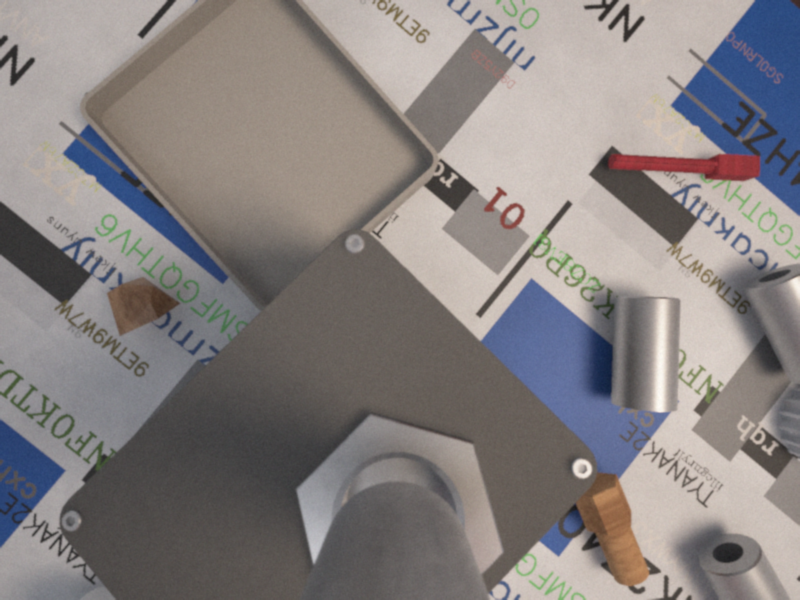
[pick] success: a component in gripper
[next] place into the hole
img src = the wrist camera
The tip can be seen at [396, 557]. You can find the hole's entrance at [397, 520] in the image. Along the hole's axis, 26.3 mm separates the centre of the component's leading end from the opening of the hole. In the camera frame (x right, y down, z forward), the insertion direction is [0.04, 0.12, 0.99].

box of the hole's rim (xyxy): [339, 459, 457, 583]
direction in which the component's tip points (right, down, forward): [0.00, 0.11, 0.99]
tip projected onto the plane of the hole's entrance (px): [401, 517]
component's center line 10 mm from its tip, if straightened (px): [393, 577]
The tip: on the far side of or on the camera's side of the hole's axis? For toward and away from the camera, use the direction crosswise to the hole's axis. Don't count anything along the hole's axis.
camera's side
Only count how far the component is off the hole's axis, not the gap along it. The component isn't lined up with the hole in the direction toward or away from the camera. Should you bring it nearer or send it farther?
Farther
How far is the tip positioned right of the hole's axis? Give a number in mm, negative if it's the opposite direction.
0.8
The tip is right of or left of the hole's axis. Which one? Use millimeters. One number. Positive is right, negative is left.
0.8
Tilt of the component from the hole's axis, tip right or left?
left
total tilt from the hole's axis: 2.6°
